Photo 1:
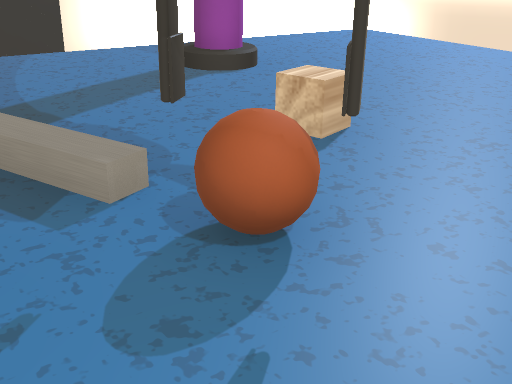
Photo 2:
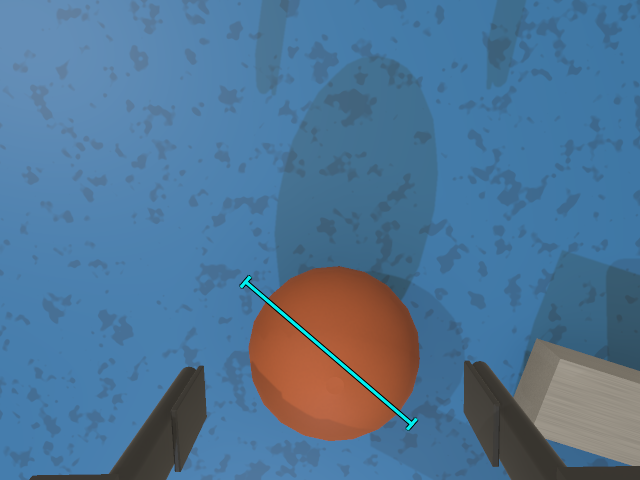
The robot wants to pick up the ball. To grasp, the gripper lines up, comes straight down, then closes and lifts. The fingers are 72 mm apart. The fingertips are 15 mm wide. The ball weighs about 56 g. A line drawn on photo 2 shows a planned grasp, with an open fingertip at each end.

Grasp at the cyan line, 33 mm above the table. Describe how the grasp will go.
It's held firmly, and lifts cleanly.
